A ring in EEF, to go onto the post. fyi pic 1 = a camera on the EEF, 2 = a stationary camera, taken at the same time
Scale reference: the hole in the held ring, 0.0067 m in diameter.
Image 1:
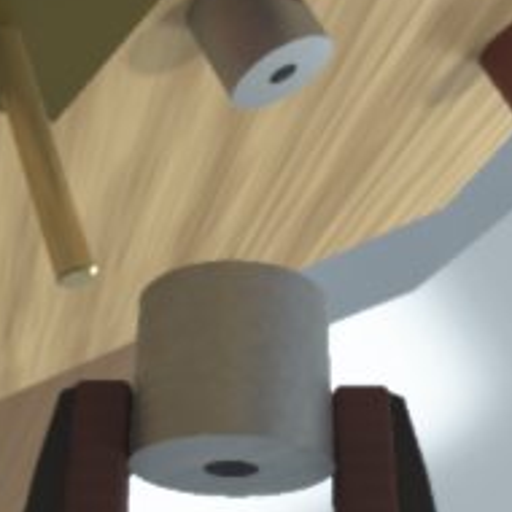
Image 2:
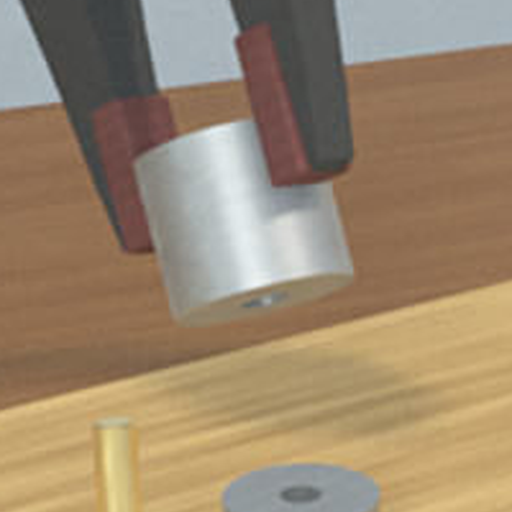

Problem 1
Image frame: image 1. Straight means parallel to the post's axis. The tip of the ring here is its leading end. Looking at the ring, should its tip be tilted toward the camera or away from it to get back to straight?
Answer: toward
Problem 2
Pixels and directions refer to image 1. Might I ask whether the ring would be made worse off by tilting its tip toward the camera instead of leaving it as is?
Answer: No
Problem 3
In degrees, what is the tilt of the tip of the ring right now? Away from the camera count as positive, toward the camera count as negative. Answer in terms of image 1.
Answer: +4°
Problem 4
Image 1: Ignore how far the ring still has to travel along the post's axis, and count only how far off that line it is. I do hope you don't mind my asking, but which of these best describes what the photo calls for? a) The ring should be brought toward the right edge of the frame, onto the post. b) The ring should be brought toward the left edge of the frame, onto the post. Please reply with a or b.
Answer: b
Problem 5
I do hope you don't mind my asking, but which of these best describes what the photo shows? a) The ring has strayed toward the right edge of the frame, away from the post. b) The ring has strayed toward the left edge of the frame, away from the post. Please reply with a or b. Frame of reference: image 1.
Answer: a
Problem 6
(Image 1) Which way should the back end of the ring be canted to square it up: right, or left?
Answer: It should be canted right.
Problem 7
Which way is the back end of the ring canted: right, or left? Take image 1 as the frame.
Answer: It's canted left.
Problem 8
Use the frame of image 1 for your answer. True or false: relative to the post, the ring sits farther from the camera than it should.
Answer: False
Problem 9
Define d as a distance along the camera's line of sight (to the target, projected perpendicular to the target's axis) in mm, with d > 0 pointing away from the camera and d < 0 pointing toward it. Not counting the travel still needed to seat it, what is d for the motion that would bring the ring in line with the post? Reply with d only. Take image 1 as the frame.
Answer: 10.5
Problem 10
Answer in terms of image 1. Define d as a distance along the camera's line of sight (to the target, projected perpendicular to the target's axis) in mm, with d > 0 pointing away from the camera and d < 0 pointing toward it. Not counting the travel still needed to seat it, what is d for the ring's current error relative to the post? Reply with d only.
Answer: -10.5
